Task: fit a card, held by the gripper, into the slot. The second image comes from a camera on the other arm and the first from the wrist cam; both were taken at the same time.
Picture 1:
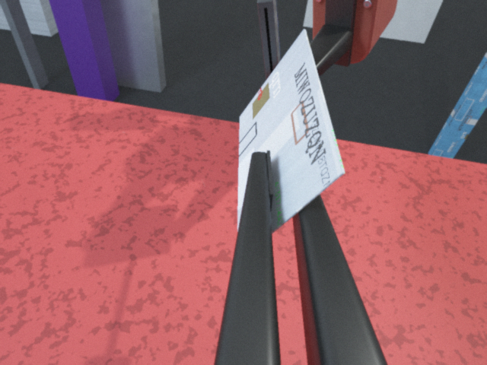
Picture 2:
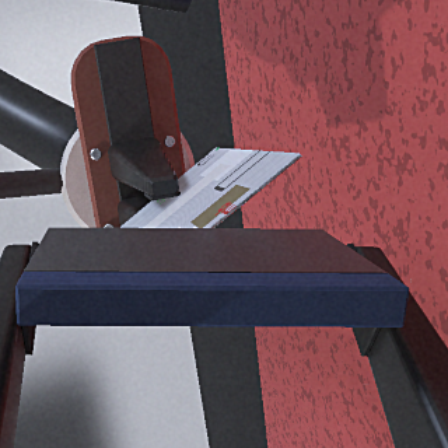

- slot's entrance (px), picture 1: (271, 65)
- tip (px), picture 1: (269, 77)
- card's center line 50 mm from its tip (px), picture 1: (275, 147)
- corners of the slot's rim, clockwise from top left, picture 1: (264, 10), (267, 10), (276, 109), (274, 109)
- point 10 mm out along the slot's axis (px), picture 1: (271, 78)
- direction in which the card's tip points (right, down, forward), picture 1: [0.00, -0.74, 0.68]
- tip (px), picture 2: (204, 234)
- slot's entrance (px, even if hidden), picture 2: (185, 242)
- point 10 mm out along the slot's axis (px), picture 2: (181, 232)
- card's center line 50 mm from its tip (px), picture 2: (171, 209)
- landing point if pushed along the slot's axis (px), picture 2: (205, 236)
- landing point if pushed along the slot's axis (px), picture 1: (269, 74)
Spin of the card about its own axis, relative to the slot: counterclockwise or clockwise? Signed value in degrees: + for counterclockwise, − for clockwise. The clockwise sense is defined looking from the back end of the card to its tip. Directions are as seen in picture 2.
-39.6
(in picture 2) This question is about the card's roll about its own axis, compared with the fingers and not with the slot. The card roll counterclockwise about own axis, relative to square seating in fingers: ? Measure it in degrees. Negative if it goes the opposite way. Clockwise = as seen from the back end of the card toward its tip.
-29.9
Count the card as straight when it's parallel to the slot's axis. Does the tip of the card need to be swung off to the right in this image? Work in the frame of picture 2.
No.
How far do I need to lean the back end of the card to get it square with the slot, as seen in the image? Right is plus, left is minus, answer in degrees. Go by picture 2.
4.1°
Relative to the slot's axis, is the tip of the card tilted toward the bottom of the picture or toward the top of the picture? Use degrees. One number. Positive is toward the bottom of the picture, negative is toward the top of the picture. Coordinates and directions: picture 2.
-3.7
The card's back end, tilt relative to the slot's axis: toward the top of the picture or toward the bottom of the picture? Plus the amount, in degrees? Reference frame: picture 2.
down, 3.7 deg
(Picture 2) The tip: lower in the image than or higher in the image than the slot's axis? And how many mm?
higher, 1.3 mm
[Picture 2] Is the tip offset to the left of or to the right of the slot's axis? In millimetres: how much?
right, 4.5 mm
